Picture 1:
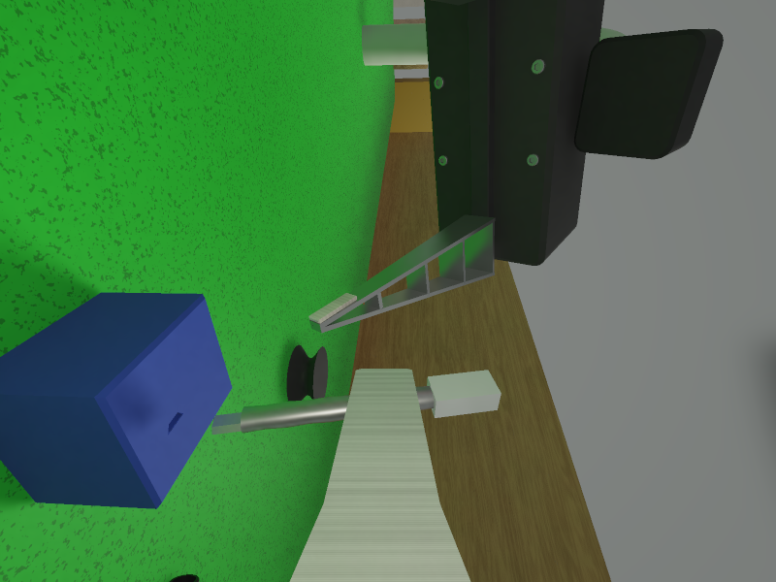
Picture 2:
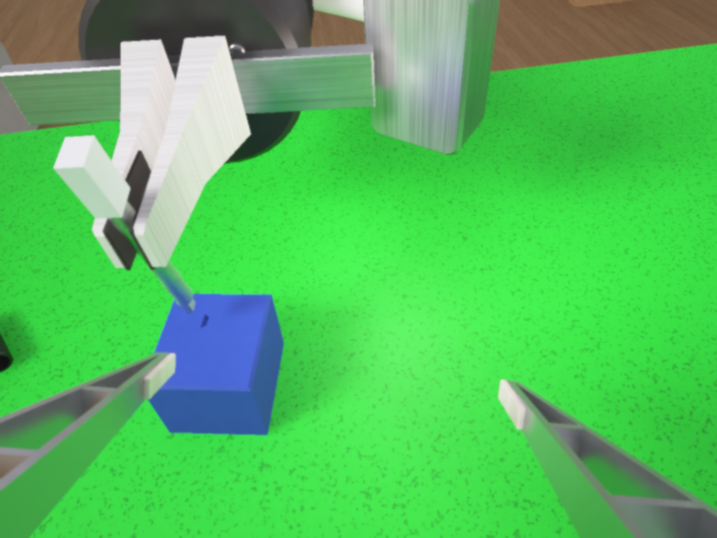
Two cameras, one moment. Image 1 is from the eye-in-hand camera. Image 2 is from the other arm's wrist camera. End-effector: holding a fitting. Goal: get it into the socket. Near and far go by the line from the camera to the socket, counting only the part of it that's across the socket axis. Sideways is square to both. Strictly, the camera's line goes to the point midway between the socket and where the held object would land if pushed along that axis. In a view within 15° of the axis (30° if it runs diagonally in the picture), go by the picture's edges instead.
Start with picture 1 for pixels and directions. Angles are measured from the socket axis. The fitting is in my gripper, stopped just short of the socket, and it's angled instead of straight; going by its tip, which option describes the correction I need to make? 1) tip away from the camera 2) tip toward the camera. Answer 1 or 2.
1

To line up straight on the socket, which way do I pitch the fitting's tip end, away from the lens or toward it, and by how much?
Away from the lens, 8.9°

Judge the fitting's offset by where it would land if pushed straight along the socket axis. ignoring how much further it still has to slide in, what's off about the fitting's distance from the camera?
it's too far

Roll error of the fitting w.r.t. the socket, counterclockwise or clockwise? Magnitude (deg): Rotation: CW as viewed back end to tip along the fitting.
Counterclockwise, 2.4°

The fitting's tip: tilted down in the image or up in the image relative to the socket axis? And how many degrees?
Down, 8.9°

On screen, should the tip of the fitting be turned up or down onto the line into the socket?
up
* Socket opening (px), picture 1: (174, 421)
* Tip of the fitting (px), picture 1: (214, 423)
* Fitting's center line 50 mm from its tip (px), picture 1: (420, 398)
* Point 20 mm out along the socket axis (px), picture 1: (258, 424)
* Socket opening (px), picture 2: (205, 320)
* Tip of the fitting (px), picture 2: (192, 307)
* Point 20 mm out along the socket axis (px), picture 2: (187, 279)
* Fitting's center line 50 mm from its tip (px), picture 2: (118, 210)
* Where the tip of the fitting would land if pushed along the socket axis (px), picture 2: (199, 323)
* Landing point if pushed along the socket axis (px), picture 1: (179, 421)
